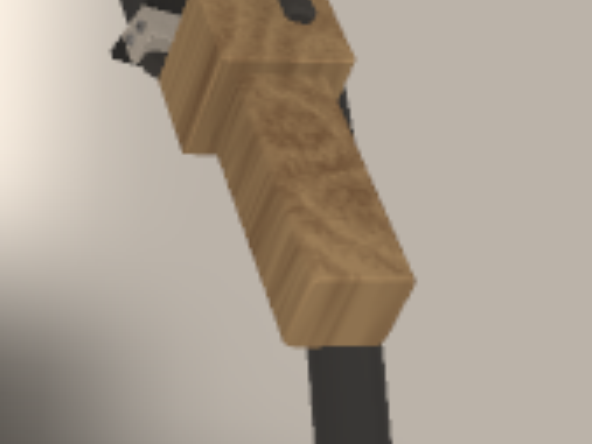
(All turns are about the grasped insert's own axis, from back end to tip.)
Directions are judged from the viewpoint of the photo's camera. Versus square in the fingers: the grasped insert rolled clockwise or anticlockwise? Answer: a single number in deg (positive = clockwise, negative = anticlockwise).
-16.2
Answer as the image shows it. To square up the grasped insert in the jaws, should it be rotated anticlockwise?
no
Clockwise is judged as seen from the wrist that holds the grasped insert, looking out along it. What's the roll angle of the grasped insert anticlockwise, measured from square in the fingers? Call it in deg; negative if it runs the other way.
-16.2
